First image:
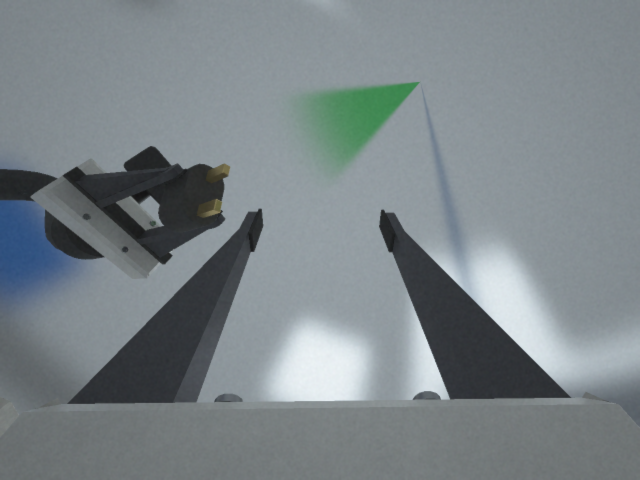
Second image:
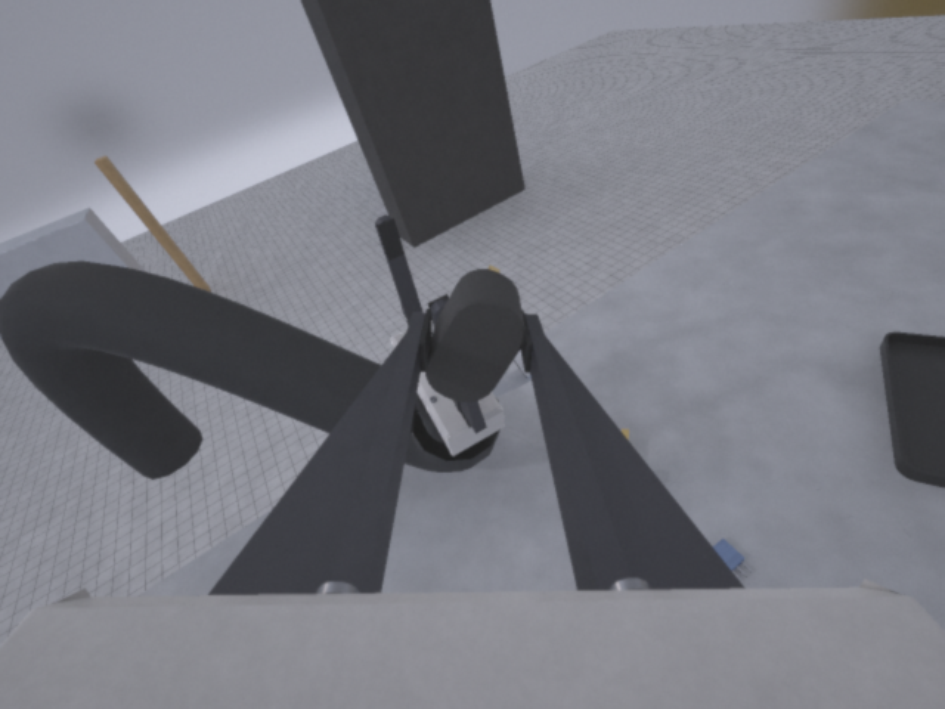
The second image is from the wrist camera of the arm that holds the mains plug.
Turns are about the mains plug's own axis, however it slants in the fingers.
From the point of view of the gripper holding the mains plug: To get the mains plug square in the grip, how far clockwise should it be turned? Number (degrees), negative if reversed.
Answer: -27
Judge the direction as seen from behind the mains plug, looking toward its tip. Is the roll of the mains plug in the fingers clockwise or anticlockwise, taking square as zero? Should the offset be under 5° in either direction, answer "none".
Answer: Clockwise
